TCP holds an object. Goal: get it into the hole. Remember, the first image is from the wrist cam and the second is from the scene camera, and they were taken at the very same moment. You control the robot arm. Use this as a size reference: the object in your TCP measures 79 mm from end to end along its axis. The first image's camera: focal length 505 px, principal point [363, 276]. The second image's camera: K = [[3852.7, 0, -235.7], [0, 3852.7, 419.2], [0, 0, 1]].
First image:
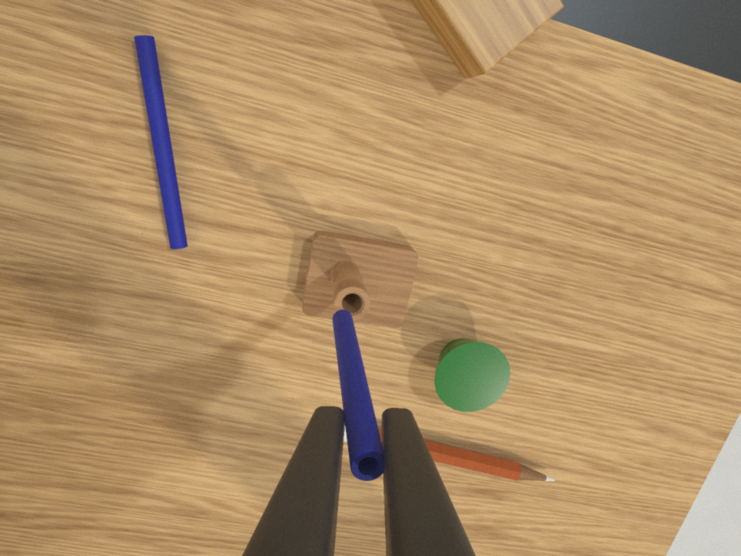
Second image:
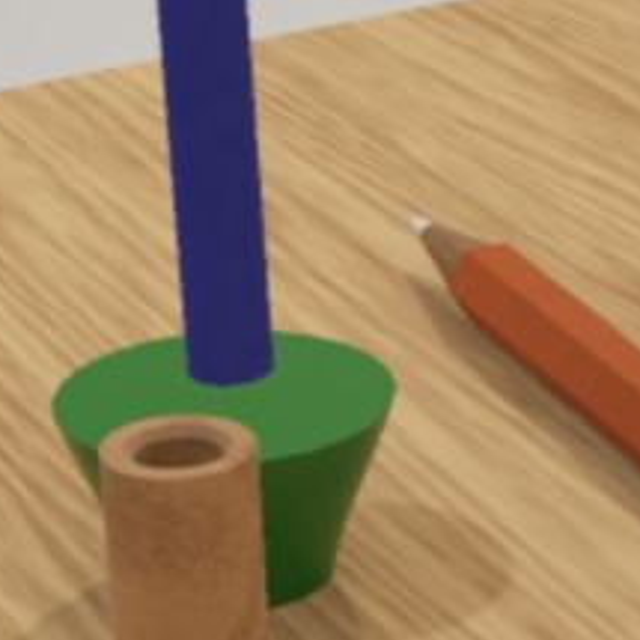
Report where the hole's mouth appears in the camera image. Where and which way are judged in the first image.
[352, 303]
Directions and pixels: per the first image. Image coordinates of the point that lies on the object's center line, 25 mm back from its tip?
[347, 349]
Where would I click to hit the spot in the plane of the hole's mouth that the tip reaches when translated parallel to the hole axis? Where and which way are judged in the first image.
[341, 311]
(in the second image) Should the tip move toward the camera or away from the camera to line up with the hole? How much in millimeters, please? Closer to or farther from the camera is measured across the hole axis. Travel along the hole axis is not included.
2 mm away
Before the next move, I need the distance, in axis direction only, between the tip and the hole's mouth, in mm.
7
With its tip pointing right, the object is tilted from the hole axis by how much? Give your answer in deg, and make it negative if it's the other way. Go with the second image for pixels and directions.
1
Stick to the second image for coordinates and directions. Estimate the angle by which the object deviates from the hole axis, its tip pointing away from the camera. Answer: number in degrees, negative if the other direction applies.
1
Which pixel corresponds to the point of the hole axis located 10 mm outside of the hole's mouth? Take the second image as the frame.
[169, 330]
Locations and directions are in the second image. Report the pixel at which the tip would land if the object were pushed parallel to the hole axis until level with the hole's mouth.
[235, 450]
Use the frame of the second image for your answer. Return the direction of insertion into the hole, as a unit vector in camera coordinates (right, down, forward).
[0.10, 0.92, 0.39]
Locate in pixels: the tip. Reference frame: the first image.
[342, 319]
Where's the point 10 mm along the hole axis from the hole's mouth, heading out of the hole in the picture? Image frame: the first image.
[354, 314]
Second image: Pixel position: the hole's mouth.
[177, 446]
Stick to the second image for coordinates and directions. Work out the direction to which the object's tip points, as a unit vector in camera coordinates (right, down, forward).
[0.12, 0.91, 0.40]
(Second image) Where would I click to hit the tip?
[230, 368]
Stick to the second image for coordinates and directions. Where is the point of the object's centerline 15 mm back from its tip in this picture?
[216, 190]
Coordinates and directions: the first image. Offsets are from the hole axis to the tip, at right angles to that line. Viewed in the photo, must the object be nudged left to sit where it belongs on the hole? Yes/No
No
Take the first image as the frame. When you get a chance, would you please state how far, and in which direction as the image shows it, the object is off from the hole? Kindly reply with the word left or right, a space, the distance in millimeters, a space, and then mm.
left 4 mm
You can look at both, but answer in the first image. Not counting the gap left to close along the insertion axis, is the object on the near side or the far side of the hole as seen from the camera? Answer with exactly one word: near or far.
far
